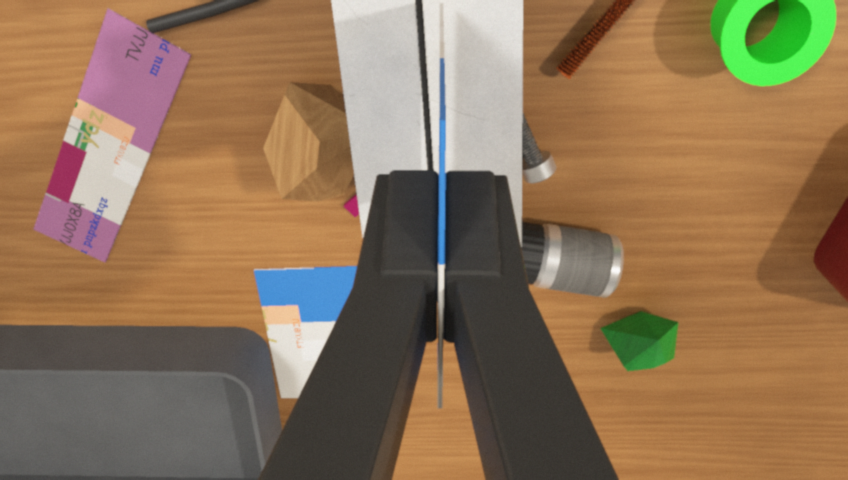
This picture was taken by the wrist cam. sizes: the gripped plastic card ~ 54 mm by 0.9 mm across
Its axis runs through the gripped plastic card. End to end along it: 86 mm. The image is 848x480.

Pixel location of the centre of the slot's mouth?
(424, 90)

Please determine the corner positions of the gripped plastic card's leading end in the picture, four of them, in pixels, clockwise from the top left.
(439, 8), (443, 8), (441, 192), (438, 192)

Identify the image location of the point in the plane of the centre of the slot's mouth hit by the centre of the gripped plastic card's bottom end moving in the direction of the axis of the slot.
(440, 97)

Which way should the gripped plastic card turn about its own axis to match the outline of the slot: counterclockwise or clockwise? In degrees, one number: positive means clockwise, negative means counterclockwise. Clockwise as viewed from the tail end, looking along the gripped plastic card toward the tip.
-4

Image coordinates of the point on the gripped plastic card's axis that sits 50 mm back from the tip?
(440, 186)

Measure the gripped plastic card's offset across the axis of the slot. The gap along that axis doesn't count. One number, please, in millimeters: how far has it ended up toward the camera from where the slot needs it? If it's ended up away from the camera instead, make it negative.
-2 mm

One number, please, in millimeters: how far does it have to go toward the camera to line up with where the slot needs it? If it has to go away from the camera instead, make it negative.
+2 mm

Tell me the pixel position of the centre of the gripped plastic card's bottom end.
(440, 107)

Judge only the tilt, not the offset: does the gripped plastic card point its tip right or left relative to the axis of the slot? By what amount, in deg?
0°

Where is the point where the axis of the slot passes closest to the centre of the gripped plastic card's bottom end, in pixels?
(424, 99)

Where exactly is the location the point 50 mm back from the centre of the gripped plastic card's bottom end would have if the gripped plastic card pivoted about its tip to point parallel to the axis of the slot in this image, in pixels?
(439, 184)
